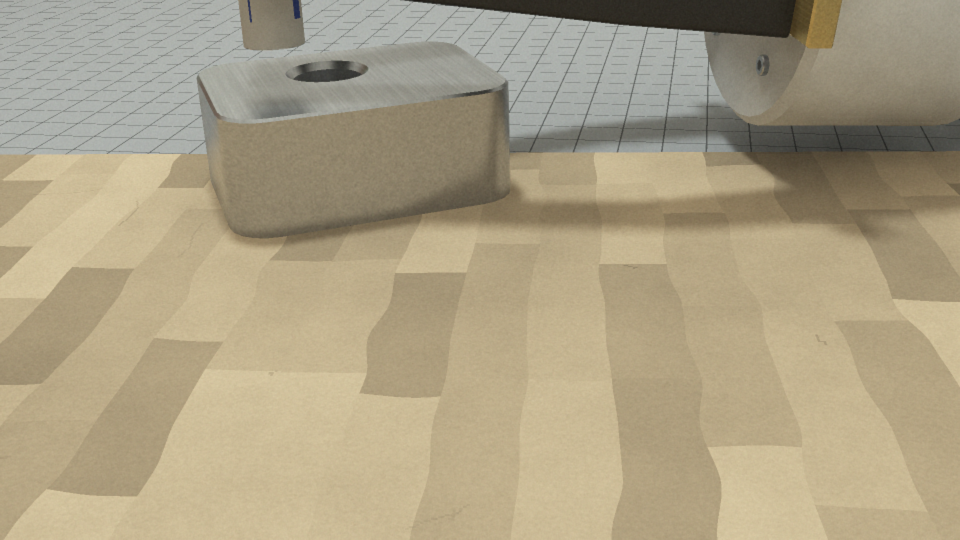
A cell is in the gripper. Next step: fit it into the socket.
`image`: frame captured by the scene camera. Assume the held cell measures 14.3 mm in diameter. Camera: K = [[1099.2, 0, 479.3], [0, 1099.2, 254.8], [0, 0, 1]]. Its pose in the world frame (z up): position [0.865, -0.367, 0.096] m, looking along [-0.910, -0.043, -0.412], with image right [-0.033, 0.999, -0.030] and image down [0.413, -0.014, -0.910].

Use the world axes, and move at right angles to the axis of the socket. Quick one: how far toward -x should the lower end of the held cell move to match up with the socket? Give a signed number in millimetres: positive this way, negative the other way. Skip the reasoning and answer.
+6.5

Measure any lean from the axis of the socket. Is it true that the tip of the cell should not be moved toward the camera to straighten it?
Yes

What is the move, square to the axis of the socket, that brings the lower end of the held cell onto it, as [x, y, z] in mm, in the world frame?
[-6.5, 10.7, 0.0]

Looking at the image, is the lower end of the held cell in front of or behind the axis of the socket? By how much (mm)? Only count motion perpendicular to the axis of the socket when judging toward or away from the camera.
4.2 mm in front

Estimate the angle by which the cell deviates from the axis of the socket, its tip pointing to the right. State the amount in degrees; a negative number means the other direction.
0

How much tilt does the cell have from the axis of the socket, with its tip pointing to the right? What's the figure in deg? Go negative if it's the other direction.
0

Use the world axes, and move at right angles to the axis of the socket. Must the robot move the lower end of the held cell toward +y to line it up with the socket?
Yes

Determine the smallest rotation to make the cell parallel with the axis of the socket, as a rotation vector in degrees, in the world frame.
[-1, 5, 0]

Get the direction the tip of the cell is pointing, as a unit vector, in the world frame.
[0.09, 0.02, -1.00]

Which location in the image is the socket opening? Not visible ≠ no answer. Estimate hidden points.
(327,71)

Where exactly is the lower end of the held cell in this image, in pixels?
(274,46)

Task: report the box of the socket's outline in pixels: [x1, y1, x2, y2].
[292, 62, 361, 80]

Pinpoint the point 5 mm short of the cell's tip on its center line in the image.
(272,24)

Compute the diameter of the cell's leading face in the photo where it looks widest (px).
61

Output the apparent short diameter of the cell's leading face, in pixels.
9

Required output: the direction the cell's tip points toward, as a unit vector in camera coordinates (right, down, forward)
[0.05, 0.94, 0.33]

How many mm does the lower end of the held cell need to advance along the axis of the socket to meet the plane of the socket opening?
7.9 mm

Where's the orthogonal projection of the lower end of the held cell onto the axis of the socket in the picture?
(324,38)

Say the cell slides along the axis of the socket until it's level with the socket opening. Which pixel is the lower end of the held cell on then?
(278,79)

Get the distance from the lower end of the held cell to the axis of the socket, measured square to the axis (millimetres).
12.5
